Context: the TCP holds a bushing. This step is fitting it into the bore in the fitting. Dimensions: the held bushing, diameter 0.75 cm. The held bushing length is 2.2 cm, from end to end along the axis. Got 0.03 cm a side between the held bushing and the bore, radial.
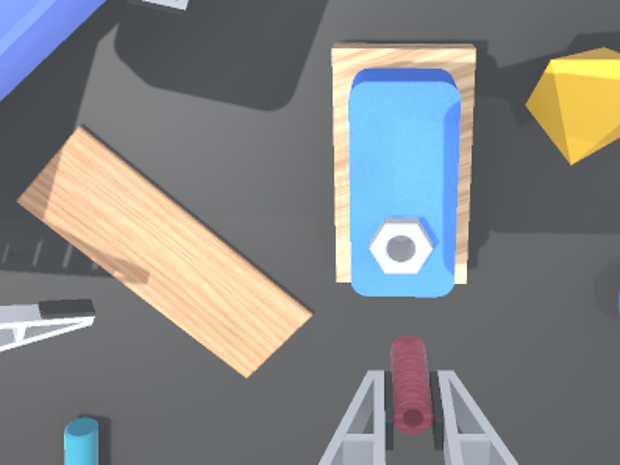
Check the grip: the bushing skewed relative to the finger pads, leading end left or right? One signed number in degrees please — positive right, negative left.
0
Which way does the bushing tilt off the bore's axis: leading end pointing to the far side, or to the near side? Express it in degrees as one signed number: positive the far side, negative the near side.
+2
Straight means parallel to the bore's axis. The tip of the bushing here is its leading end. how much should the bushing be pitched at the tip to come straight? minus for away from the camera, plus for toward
+2°
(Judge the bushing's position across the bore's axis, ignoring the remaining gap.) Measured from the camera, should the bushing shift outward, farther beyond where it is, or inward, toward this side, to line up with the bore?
Inward
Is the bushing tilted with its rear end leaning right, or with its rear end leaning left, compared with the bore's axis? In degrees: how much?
Right, 1 deg
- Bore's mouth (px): (401, 249)
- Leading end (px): (407, 350)
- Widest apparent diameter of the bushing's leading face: 35 px
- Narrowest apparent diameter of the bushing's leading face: 30 px
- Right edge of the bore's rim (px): (415, 249)
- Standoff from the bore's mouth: 43.2 mm
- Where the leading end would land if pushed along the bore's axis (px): (404, 256)
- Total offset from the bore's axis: 2.3 mm
